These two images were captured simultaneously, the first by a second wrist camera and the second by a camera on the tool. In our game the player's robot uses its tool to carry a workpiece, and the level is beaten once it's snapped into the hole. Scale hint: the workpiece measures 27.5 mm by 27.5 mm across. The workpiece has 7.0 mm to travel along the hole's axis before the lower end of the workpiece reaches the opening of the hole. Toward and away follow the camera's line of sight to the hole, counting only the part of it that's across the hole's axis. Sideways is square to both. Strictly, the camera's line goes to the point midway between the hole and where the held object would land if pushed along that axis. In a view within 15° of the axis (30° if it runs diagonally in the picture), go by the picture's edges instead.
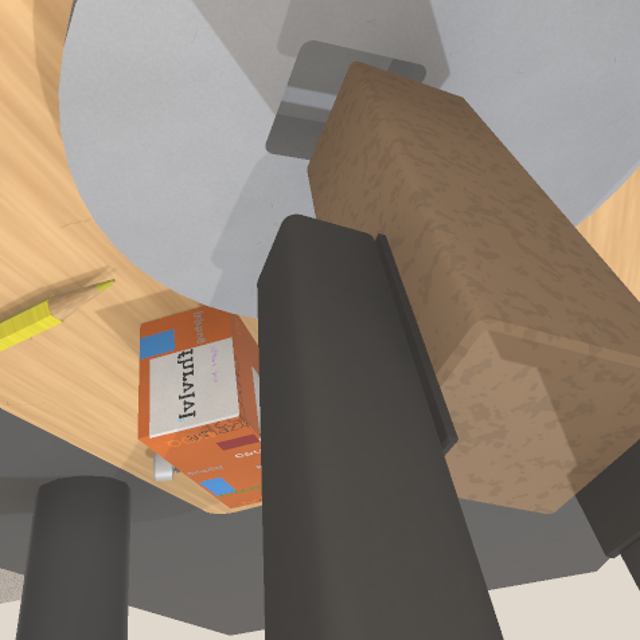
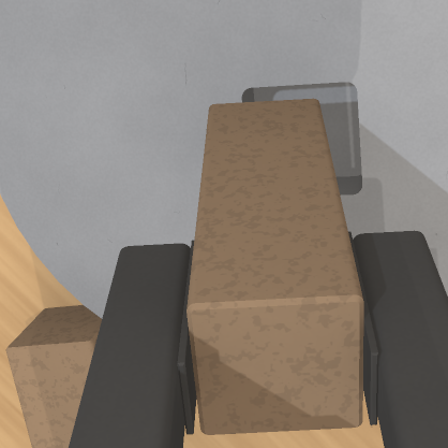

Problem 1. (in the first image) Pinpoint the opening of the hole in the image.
[342, 111]

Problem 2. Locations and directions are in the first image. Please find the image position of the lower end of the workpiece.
[382, 136]

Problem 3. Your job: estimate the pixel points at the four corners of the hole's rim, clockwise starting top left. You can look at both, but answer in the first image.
[304, 37], [430, 66], [373, 170], [262, 152]

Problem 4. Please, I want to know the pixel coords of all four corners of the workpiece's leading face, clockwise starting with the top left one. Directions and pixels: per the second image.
[211, 105], [316, 100], [318, 192], [219, 197]

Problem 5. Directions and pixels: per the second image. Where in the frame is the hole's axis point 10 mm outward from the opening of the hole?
[297, 151]

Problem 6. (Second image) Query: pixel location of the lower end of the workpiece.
[266, 150]

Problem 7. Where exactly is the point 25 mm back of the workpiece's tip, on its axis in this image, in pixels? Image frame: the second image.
[269, 197]

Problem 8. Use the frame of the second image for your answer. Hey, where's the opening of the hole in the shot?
[302, 141]

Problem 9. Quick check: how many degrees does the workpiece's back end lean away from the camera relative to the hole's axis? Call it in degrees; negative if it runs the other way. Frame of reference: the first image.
-15

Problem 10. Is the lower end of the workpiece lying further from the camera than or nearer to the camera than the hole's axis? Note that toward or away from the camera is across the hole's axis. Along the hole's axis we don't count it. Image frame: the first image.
further

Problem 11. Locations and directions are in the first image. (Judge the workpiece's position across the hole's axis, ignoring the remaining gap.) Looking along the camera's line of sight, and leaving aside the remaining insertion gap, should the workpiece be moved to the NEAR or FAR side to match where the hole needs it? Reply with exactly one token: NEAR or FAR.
NEAR

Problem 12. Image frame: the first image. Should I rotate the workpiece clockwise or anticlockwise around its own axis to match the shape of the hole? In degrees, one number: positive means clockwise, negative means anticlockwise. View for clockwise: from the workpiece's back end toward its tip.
-3

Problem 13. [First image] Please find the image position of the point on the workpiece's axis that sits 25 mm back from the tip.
[407, 188]

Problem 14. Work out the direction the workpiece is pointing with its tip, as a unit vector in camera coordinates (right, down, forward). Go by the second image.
[-0.01, -0.45, 0.89]

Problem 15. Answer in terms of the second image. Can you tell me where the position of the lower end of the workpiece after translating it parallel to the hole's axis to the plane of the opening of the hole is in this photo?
[270, 143]

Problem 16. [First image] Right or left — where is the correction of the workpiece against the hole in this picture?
Left

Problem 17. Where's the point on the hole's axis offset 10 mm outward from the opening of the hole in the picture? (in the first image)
[351, 138]

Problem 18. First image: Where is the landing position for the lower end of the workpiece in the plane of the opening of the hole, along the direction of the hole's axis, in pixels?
[375, 117]
